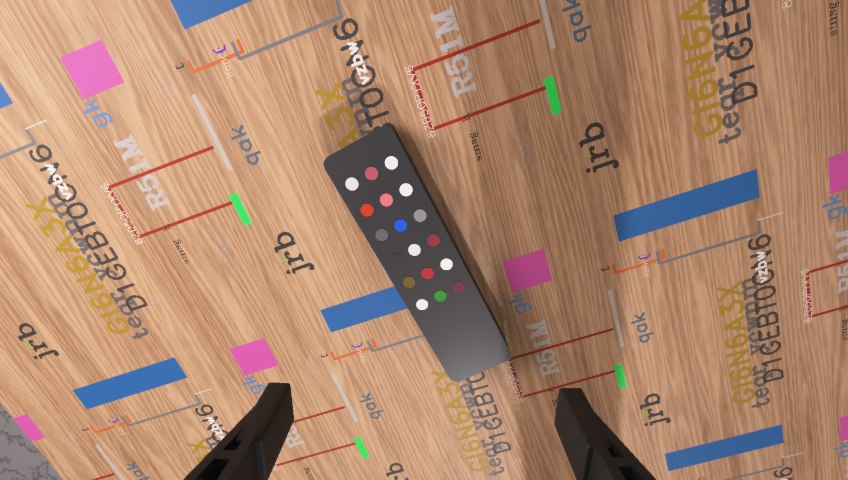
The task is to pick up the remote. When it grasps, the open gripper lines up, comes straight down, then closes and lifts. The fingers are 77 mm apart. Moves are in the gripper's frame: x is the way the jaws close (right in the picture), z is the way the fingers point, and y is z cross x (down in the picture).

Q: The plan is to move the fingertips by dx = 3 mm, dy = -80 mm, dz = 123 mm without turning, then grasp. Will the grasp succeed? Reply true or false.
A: false

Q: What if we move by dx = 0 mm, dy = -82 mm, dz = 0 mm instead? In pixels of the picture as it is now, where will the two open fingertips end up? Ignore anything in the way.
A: (261, 108) and (597, 112)

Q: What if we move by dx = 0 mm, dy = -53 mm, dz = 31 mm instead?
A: (309, 201) and (545, 204)

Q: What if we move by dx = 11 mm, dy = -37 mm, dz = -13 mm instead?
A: (307, 312) and (639, 318)

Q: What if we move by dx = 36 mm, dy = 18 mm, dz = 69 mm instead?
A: (419, 332) and (582, 334)
